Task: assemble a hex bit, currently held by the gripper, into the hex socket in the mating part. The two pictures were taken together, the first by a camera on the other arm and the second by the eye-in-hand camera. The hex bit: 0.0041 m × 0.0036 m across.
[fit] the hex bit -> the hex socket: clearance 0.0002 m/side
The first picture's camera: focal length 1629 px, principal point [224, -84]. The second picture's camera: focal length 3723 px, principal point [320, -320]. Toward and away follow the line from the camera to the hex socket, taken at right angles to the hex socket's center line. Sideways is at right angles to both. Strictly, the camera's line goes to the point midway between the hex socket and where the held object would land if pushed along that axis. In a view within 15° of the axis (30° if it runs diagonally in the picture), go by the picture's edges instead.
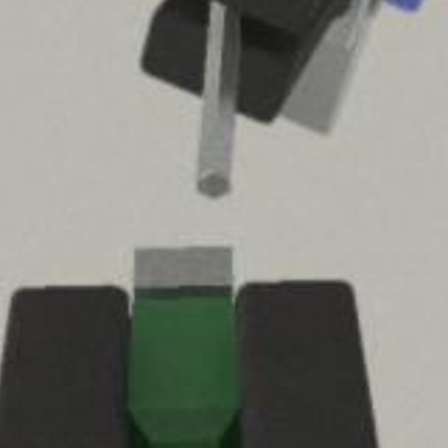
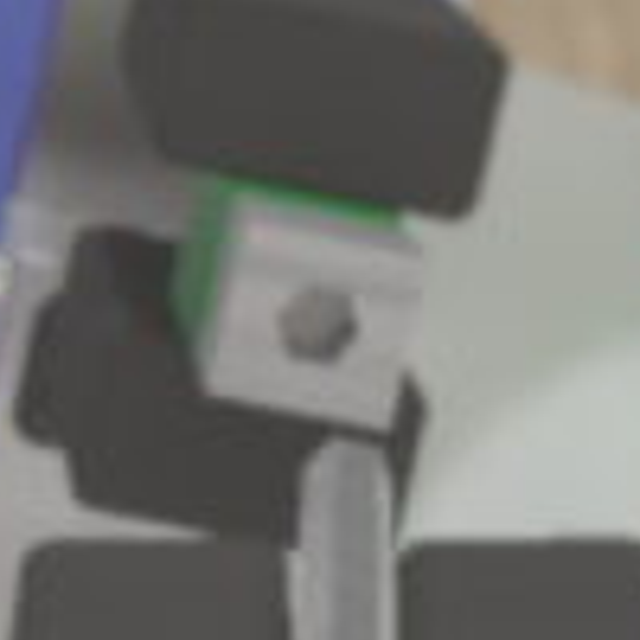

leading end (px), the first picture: [213, 186]
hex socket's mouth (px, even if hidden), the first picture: [184, 289]
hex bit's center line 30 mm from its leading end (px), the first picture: [225, 22]
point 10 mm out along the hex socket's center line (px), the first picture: [183, 228]
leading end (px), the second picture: [347, 477]
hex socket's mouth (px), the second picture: [318, 325]
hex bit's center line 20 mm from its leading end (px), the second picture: [345, 631]
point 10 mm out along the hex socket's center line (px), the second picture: [343, 374]
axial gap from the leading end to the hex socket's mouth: 0.0174 m
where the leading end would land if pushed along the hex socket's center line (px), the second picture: [303, 383]
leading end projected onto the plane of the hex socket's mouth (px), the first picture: [216, 288]
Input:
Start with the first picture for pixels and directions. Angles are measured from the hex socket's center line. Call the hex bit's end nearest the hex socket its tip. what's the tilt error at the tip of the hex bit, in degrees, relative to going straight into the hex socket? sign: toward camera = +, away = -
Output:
-7°
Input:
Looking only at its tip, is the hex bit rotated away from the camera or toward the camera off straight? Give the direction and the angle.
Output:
Away from the camera, 7°
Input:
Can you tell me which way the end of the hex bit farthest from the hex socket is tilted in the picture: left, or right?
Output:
Right
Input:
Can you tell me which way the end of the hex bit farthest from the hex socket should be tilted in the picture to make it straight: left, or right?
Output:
Left
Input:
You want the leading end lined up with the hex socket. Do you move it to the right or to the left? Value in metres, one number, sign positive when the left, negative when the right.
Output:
0.0031
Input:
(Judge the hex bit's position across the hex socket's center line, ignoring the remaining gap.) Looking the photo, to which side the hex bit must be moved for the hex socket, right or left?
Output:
Left
